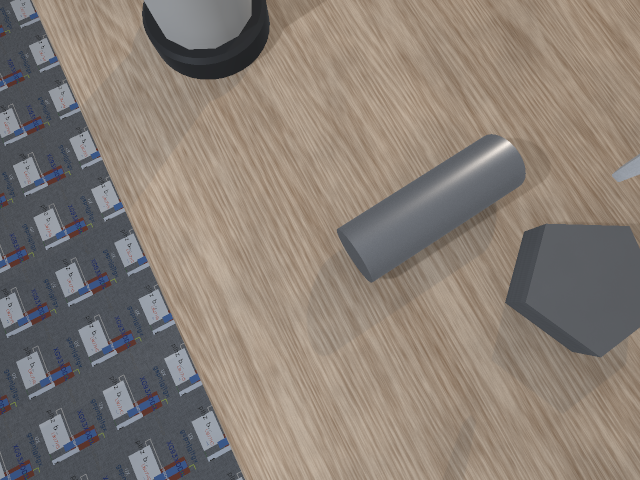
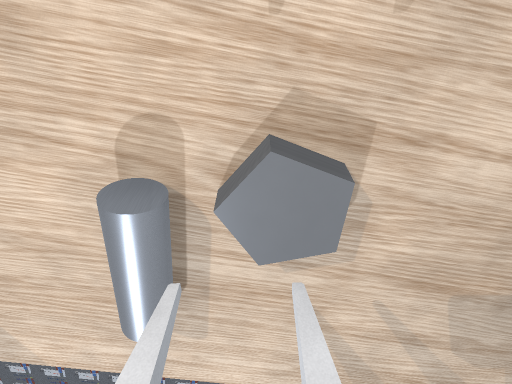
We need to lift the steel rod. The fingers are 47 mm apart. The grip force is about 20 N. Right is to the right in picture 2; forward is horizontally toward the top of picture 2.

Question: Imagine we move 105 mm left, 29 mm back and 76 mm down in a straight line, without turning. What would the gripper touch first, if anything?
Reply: The steel rod
